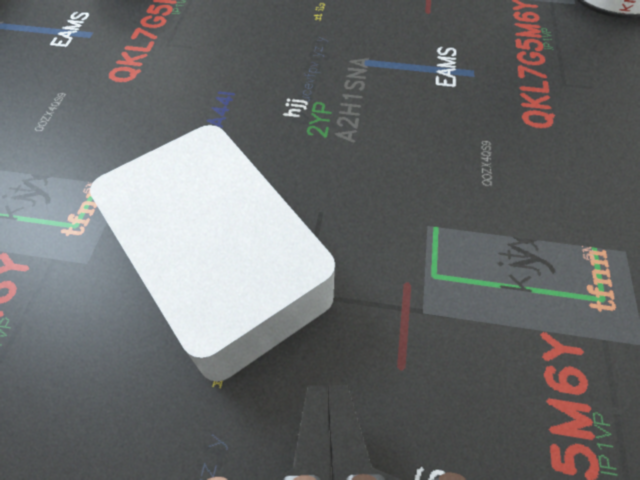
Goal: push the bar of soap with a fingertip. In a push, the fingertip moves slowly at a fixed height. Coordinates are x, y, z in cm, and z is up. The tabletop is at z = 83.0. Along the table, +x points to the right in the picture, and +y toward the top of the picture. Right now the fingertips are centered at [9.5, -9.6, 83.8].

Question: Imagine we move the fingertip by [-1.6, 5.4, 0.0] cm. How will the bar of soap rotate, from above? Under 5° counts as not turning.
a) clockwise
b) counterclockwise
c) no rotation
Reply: b

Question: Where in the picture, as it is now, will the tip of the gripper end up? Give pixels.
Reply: [279, 257]

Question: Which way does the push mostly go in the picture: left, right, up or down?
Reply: up

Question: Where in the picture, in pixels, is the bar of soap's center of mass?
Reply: [213, 242]

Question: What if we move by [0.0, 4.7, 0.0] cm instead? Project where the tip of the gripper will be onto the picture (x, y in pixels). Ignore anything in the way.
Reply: [327, 275]

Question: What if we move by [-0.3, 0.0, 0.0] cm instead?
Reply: [319, 422]
